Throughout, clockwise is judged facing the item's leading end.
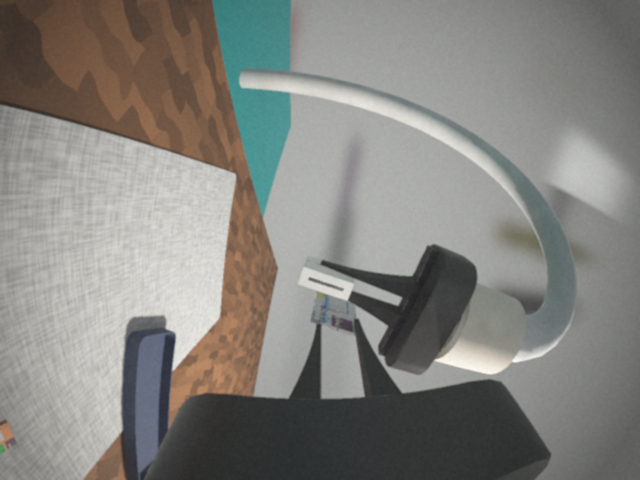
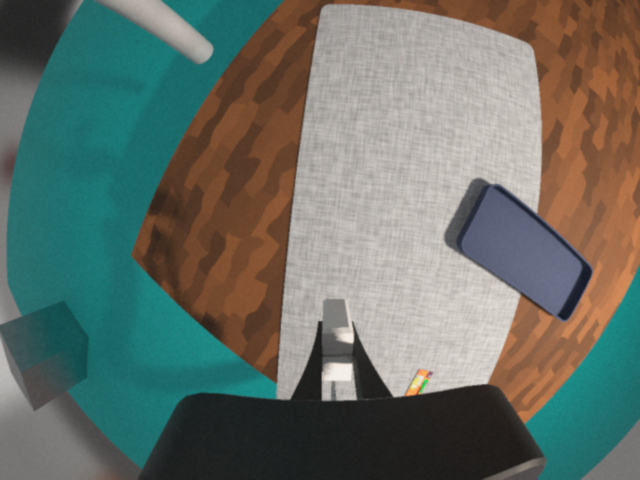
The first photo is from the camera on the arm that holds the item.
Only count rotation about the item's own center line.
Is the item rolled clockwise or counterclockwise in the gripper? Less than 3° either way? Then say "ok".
counterclockwise
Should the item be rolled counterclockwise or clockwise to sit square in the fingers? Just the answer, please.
clockwise
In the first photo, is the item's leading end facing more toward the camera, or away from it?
away
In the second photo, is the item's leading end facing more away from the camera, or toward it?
toward
